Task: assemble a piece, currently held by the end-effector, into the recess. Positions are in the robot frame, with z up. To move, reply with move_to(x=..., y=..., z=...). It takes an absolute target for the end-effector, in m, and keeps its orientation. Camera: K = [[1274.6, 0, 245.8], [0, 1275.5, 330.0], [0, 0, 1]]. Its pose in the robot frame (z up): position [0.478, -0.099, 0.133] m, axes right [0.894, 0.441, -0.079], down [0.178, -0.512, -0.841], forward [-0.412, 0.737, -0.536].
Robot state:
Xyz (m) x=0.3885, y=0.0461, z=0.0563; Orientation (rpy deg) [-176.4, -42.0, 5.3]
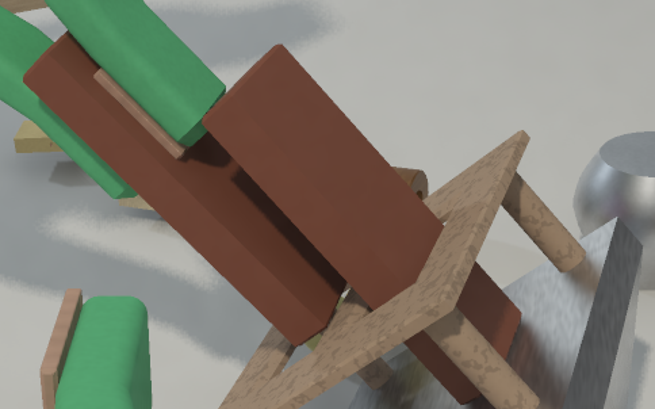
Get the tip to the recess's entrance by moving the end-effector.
move_to(x=0.3851, y=0.0456, z=0.0520)
